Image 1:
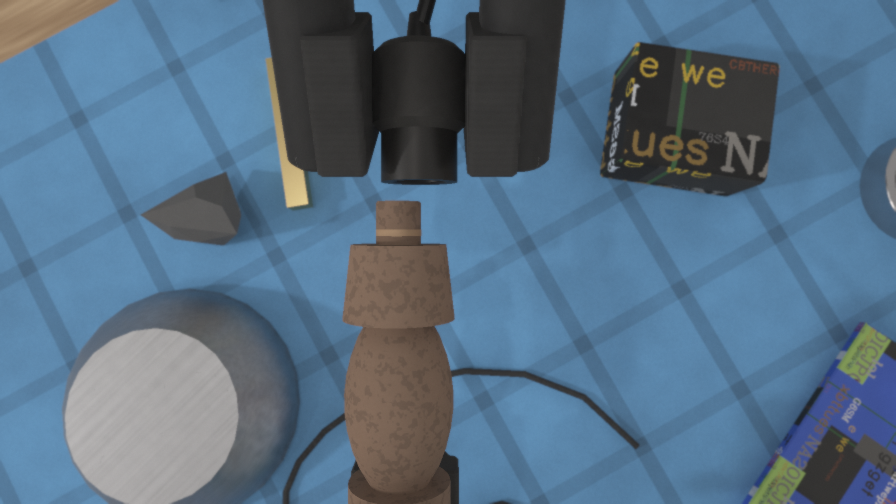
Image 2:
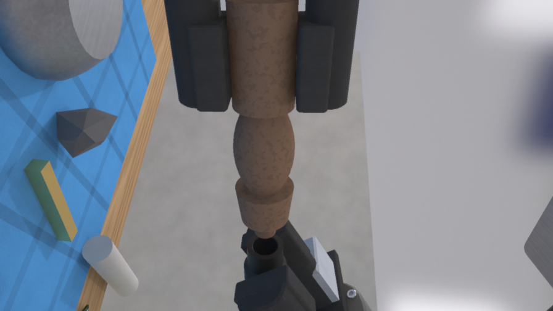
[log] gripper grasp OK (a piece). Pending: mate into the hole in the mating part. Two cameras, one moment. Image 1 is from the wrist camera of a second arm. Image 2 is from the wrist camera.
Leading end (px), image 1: (398, 201)
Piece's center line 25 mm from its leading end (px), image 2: (264, 177)
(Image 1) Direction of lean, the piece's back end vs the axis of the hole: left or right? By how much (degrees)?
0°
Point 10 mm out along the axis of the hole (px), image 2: (264, 225)
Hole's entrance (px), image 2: (265, 245)
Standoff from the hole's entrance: 4 mm
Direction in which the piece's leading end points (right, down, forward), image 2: [0.00, 0.85, 0.52]
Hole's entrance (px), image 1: (419, 182)
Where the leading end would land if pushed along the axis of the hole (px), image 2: (265, 237)
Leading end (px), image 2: (265, 231)
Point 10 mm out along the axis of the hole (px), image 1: (419, 237)
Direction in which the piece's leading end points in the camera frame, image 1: [0.00, -1.00, -0.04]
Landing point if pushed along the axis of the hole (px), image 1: (398, 182)
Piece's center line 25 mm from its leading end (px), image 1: (399, 337)
